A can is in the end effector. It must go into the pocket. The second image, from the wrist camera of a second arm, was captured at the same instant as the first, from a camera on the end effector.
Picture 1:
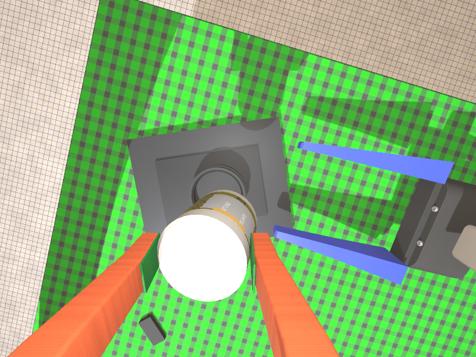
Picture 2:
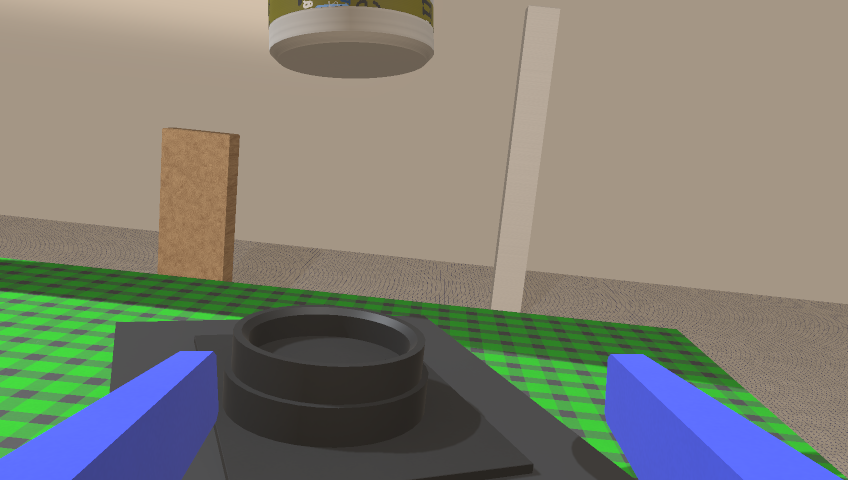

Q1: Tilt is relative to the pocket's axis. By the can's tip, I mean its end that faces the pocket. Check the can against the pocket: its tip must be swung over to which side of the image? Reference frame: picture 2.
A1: Left

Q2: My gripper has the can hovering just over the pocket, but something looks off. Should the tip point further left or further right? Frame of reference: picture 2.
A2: Further left.

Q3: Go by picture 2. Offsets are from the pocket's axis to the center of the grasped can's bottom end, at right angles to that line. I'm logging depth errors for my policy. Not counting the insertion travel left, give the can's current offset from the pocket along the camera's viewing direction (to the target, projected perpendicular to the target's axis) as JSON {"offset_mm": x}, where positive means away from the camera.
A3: {"offset_mm": -12.6}

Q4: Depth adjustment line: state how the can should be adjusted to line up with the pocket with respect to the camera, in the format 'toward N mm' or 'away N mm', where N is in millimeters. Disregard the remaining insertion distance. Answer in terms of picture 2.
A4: away 12.6 mm

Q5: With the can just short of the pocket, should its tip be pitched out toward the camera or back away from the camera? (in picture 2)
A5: Back away from the camera

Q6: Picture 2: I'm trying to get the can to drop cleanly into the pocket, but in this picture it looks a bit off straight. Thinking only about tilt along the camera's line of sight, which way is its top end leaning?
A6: Away from the camera
